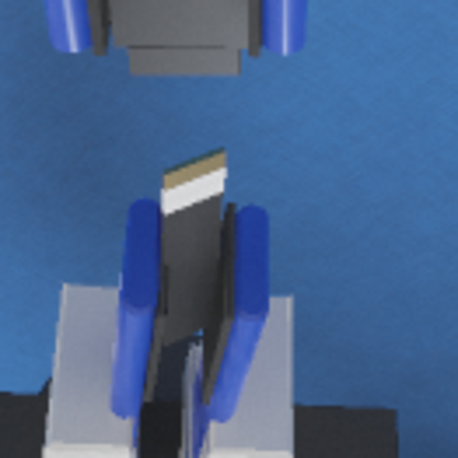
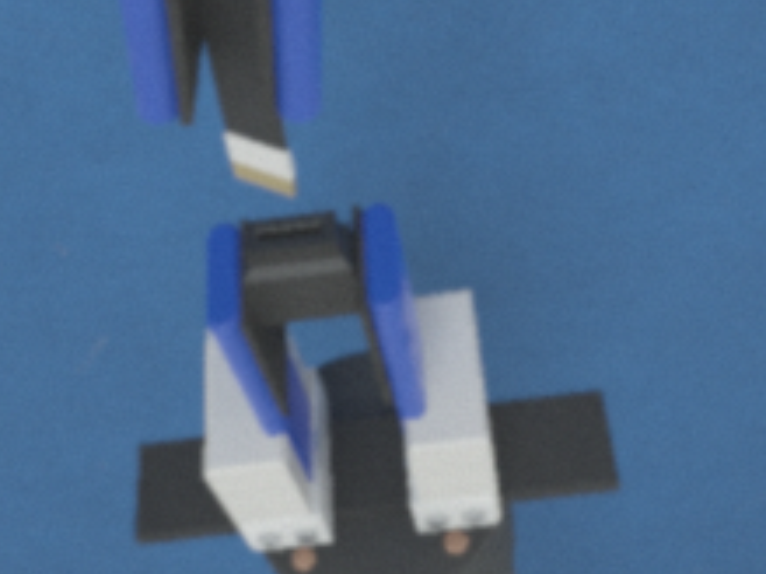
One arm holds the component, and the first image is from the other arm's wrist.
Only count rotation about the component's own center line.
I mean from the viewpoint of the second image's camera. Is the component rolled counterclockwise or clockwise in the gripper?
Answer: Clockwise
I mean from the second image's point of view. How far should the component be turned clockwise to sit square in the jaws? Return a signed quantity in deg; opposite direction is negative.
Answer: -27
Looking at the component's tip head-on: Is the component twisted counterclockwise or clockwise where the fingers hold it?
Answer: Counterclockwise
